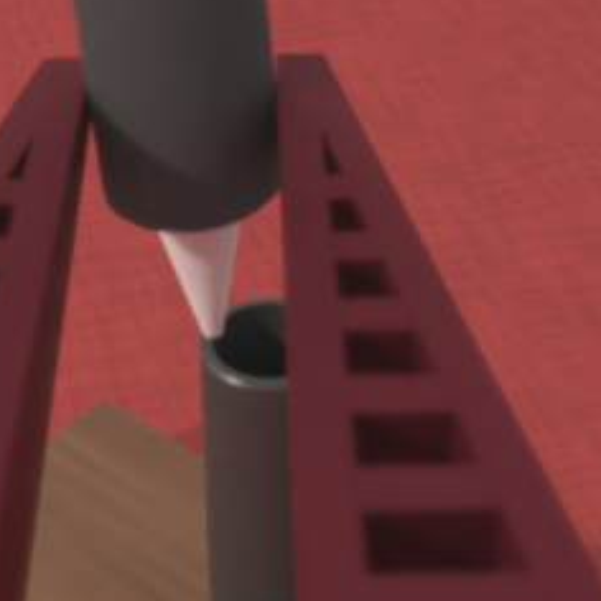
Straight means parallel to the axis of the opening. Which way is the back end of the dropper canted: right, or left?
It's canted left.
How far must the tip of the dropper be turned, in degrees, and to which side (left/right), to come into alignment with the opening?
4 degrees, left
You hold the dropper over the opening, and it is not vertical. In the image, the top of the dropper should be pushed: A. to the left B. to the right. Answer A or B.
B
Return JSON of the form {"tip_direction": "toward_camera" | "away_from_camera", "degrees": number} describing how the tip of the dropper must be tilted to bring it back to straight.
{"tip_direction": "away_from_camera", "degrees": 3}
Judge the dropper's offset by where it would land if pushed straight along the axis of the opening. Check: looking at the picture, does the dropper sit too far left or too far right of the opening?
Too far left
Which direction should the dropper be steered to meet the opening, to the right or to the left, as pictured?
It should be steered to the right.
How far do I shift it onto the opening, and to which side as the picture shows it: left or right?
6.0 mm to the right
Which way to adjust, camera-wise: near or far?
Far.
